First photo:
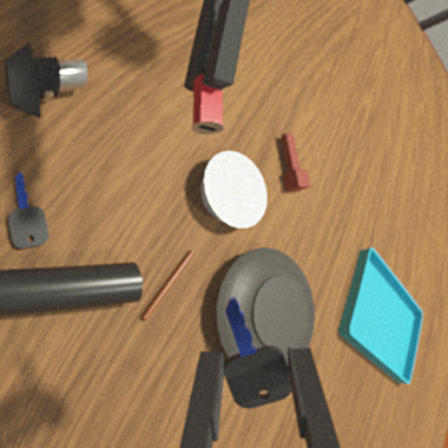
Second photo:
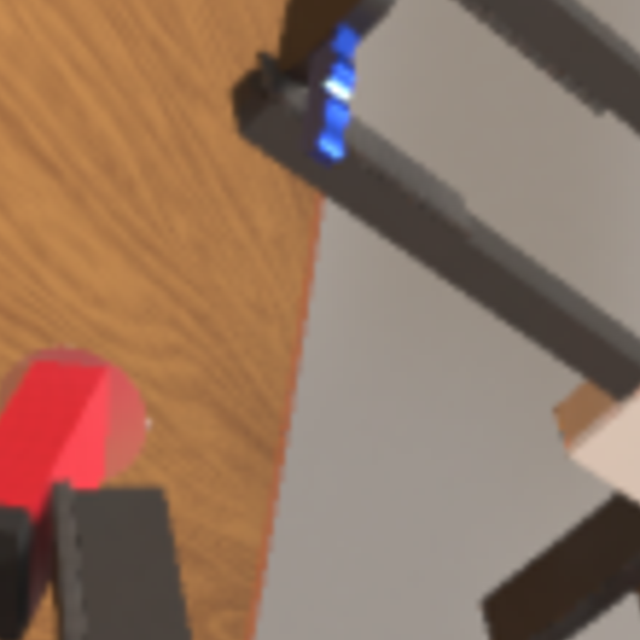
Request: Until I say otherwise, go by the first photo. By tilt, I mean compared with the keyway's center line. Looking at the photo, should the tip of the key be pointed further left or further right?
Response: It should be pointed further right.
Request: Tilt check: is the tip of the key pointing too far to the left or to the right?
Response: left
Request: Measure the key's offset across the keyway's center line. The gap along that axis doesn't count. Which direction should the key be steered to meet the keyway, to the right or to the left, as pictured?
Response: It should be steered to the left.
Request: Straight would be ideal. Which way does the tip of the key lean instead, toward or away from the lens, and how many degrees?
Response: Toward the lens, 14°
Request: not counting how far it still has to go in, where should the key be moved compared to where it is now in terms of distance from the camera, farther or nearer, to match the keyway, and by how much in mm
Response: farther, 10 mm
